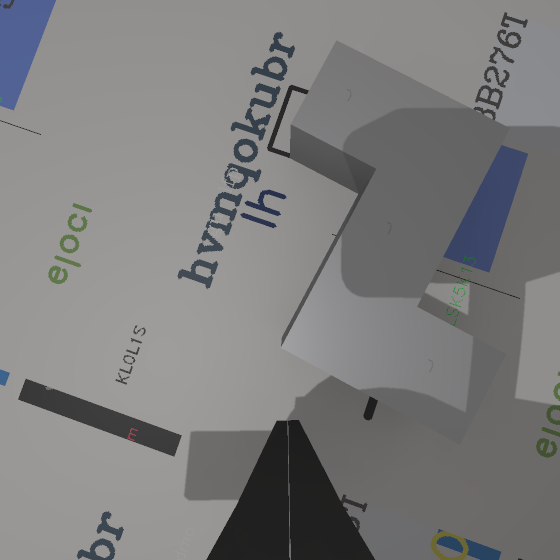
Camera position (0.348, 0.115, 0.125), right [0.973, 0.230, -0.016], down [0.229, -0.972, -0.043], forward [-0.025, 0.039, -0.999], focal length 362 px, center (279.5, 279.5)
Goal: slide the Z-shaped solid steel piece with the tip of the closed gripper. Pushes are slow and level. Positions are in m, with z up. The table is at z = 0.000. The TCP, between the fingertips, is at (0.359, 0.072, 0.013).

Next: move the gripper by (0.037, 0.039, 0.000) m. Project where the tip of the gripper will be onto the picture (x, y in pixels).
(436, 345)

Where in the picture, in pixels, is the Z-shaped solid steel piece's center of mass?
(384, 243)

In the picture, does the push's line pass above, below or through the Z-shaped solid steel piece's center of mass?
Below it

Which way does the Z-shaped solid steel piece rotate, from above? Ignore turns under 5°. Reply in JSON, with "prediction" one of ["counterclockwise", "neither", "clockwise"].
{"prediction": "counterclockwise"}
